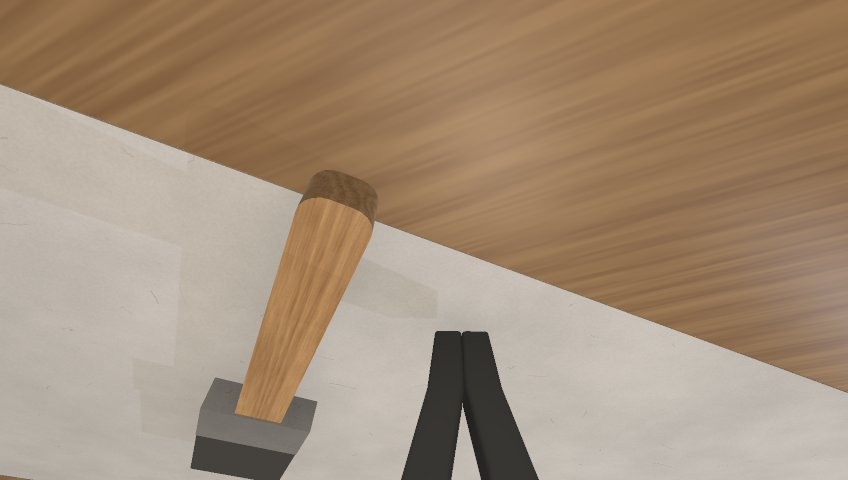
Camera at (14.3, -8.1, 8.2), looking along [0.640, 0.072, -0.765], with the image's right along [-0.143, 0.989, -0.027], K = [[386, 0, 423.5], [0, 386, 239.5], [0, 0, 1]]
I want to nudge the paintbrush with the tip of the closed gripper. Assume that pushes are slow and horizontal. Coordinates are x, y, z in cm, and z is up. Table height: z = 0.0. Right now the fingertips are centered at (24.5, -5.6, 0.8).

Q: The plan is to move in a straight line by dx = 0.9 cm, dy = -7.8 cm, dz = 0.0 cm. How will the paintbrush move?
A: It slides, and turns counterclockwise by about 25° (seen from above).
